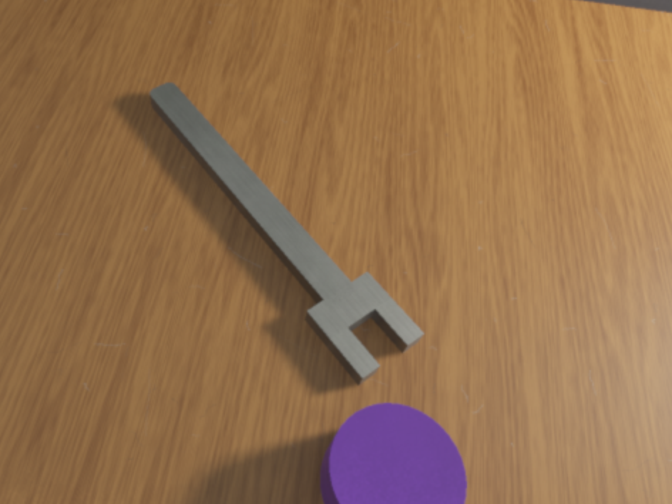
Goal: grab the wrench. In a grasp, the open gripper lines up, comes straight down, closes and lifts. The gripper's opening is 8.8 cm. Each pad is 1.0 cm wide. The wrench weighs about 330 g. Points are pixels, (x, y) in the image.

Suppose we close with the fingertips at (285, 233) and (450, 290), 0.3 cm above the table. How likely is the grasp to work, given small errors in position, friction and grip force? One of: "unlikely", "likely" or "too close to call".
unlikely
